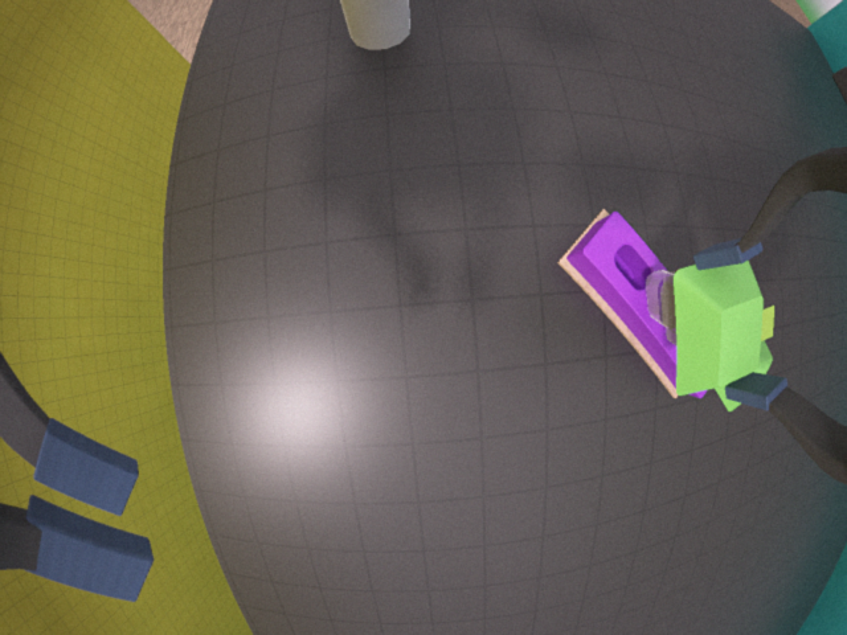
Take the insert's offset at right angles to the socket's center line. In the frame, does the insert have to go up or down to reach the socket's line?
It has to go up in the frame.
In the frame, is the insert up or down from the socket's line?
It's down from the line in the frame.
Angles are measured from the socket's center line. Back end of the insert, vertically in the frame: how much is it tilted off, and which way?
16°, down
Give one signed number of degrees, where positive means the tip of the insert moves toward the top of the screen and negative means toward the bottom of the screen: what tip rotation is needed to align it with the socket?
-16
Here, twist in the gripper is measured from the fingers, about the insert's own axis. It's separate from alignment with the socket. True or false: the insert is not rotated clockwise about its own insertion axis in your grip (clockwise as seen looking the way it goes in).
False
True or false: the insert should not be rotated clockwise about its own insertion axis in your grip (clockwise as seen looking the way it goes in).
True
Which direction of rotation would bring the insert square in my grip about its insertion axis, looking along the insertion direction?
Counterclockwise
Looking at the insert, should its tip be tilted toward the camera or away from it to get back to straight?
toward
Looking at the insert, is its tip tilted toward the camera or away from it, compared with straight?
away
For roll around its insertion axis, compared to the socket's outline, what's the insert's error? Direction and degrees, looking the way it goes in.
Clockwise 30°
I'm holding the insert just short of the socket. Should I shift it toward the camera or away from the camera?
I should shift it toward the camera.
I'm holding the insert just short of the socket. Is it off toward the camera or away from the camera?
It's off away from the camera.
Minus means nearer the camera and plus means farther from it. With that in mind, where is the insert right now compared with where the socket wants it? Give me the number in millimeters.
+7.1 mm
